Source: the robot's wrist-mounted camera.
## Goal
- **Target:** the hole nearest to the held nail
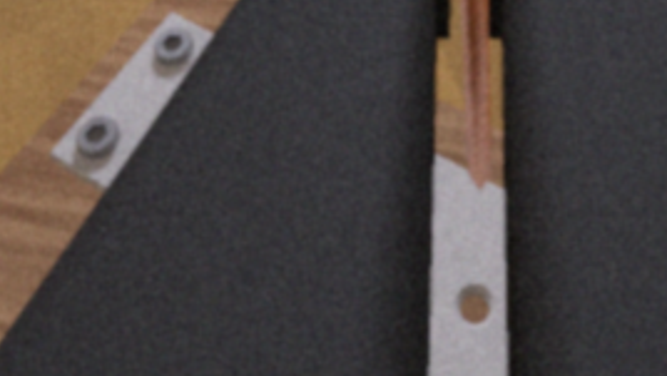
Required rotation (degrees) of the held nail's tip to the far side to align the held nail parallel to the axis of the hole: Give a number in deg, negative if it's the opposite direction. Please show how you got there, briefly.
Tip at (480, 189)
30 mm back along its center line: (476, 53)
If it were straight, that would be at (482, 62)
The difference has a component of 9.1 px to the far side
At about 8.13 px/mm, that's 9.1 / 8.13 = 1.1 mm
Its top leans asin(1.1 / 30) = 2° that way, so its tip points to the near side
Answer: 2

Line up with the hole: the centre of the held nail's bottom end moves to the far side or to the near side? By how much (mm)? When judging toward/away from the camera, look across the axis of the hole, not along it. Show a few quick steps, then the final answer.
Tip at (480, 189), hole at (474, 305)
Gap along the axis ≈ 27.3 mm
Pushed straight in, it lands at (478, 277)
Its miss has a component of 27.9 px to the far side
Scale that way ≈ 7.51 px/mm
Offset = 27.9 / 7.51 = 3.7 mm
Answer: 3.7 mm to the near side

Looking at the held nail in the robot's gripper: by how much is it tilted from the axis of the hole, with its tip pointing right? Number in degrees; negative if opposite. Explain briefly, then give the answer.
Tip at (480, 189)
30 mm back along its center line: (476, 53)
If it were straight, that would be at (482, 62)
The difference has a component of 6.5 px left
At about 8.92 px/mm, that's 6.5 / 8.92 = 0.7 mm
Its top leans asin(0.7 / 30) = 1° that way, so its tip points right
Answer: 1

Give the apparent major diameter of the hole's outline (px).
35

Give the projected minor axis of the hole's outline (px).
31

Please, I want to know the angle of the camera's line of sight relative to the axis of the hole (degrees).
20

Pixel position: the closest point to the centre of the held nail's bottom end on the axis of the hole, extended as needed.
(476, 218)
